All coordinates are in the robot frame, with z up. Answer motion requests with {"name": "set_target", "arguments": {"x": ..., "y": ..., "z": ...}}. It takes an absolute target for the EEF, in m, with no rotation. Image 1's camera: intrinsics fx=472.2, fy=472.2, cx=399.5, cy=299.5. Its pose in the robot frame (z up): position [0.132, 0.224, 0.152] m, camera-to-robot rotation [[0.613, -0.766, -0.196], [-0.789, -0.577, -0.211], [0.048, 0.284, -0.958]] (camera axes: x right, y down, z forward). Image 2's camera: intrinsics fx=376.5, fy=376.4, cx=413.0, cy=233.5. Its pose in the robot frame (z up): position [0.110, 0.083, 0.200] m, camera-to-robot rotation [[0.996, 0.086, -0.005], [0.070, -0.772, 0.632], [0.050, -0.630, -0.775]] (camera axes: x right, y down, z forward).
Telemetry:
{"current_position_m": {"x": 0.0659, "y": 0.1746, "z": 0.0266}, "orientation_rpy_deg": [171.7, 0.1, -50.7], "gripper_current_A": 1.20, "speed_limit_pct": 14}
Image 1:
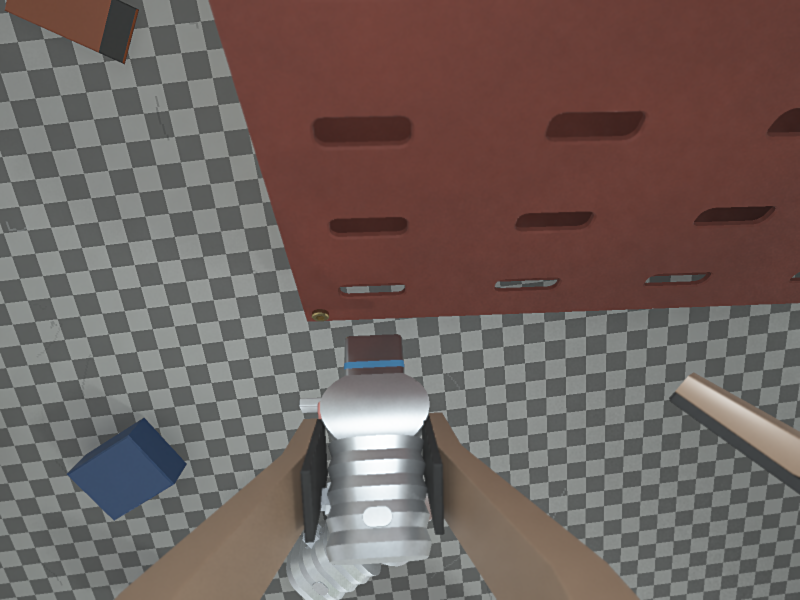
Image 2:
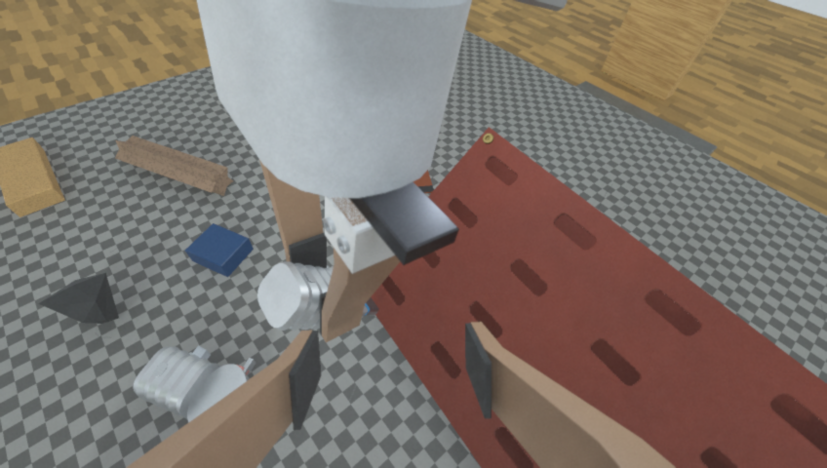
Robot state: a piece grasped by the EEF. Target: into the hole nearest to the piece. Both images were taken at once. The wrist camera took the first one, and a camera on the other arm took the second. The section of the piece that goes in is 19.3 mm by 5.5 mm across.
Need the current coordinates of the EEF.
{"x": 0.0659, "y": 0.1746, "z": 0.0266}
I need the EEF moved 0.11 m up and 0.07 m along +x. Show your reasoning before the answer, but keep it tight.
Now at {"x": 0.0659, "y": 0.1746, "z": 0.0266}
Move by {"x": 0.0700, "y": 0.0000, "z": 0.1100}
x: 0.0659 + 0.0700 = 0.1359
y: 0.1746 + 0.0000 = 0.1746
z: 0.0266 + 0.1100 = 0.1366
So: {"name": "set_target", "arguments": {"x": 0.1359, "y": 0.1746, "z": 0.1366}}
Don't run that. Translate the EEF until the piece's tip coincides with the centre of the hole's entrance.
{"name": "set_target", "arguments": {"x": 0.0785, "y": 0.1845, "z": 0.0247}}
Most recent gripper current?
1.20 A
